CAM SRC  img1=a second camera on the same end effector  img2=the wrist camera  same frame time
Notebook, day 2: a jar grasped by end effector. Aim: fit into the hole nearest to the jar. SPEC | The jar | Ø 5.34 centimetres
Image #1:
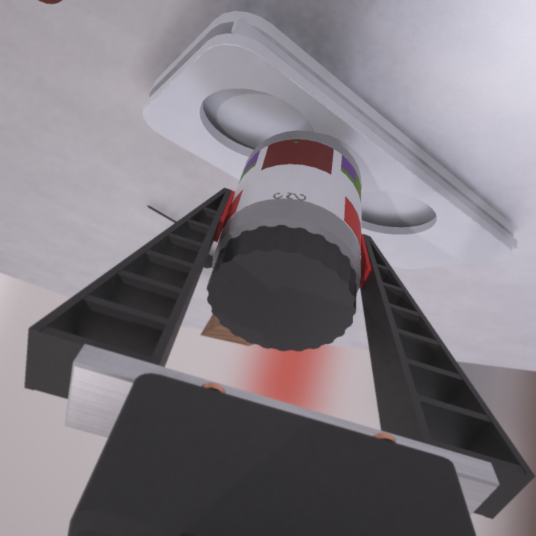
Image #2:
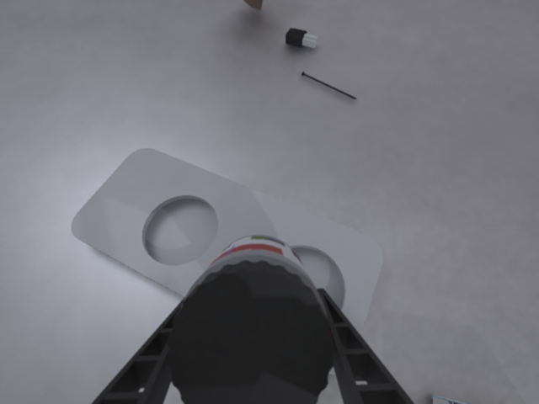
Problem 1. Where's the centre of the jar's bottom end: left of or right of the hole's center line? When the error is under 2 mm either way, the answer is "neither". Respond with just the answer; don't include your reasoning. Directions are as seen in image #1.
Right
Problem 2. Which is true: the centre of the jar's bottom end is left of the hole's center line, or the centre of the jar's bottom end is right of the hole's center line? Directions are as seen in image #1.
Right
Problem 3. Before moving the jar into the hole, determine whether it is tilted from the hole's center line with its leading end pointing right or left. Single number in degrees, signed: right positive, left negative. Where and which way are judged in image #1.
-0.2
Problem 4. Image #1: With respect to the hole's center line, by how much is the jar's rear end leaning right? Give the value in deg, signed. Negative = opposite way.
0.2
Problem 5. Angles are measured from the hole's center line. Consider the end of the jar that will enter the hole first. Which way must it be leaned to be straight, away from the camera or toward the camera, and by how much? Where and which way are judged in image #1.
Toward the camera, 29.2°
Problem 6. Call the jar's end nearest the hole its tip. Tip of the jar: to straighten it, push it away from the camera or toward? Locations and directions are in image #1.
Toward
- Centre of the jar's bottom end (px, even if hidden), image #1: (301, 183)
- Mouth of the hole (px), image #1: (257, 129)
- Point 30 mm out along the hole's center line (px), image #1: (240, 186)
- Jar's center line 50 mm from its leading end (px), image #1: (288, 256)
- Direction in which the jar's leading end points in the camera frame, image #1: [0.15, -0.69, 0.71]
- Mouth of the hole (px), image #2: (301, 285)
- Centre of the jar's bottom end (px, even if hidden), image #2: (258, 280)
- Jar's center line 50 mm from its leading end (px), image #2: (254, 317)
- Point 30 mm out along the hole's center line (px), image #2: (305, 273)
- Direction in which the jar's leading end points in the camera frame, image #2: [-0.01, 0.00, 1.00]
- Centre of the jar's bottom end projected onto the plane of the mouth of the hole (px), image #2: (260, 287)
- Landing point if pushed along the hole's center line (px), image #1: (310, 146)
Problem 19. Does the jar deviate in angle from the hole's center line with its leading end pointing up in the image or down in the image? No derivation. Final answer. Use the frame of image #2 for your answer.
Up
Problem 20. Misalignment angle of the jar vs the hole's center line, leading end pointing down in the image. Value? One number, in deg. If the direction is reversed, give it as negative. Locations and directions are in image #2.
-29.1
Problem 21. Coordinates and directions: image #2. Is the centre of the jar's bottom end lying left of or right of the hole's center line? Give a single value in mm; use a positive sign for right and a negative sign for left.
-25.9
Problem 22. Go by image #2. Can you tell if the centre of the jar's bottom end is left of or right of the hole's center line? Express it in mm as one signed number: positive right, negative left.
-25.9
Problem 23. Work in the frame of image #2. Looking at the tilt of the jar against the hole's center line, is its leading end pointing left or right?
Left
